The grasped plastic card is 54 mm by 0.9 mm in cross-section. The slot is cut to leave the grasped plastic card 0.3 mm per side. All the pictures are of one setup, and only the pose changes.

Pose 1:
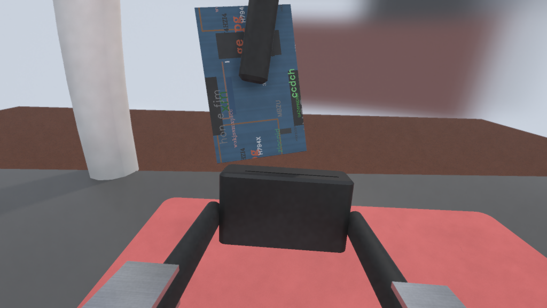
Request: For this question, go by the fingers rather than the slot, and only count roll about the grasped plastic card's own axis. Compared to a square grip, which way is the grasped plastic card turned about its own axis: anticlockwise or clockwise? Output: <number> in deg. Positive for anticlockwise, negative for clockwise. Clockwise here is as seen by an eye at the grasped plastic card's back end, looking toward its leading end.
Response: 0
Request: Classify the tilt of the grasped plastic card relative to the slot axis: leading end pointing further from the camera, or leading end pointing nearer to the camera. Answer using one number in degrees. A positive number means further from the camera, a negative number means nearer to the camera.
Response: -7
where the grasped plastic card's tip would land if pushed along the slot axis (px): (262, 170)

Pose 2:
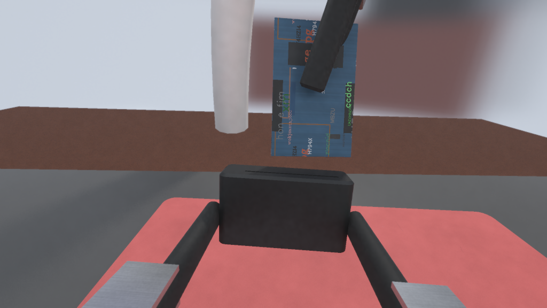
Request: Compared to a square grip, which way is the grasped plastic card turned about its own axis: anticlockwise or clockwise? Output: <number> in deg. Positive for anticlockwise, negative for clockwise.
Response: 24
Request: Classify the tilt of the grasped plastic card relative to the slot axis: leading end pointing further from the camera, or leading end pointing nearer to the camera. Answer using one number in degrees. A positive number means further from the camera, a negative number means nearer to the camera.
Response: -6
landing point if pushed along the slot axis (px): (310, 166)

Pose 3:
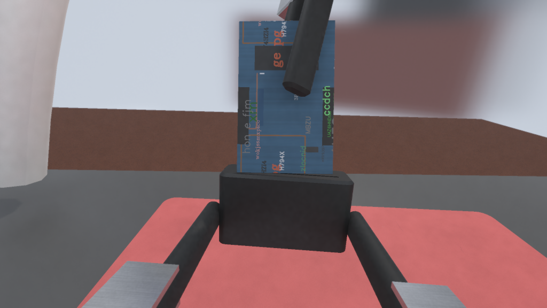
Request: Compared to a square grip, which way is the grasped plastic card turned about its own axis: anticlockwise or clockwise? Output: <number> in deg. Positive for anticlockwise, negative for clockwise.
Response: -31
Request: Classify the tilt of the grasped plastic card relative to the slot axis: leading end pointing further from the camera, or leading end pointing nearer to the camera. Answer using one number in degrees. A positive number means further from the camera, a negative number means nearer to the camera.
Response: -12
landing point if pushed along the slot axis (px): (284, 175)

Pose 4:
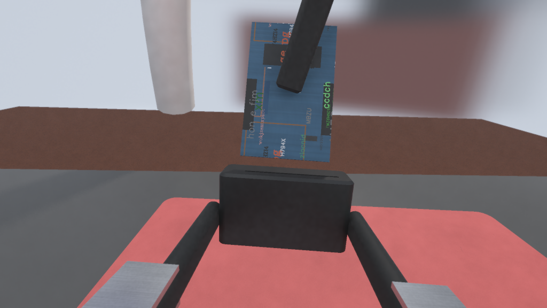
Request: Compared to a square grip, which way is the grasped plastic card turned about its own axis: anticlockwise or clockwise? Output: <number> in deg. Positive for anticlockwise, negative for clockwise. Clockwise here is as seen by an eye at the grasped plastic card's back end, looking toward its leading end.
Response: 0
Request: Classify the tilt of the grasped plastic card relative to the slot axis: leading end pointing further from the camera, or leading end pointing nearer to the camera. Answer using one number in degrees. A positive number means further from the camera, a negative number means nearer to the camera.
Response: -17
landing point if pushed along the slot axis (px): (283, 170)

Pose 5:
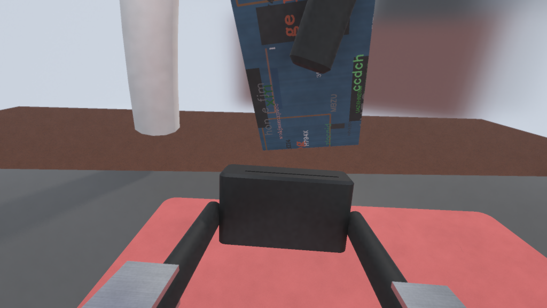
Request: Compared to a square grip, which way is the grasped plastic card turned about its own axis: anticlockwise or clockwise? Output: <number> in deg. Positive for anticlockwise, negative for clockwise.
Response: -7
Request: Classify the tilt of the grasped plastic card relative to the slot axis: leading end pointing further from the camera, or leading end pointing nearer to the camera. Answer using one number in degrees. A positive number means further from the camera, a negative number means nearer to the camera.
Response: 29
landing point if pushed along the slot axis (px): (306, 174)
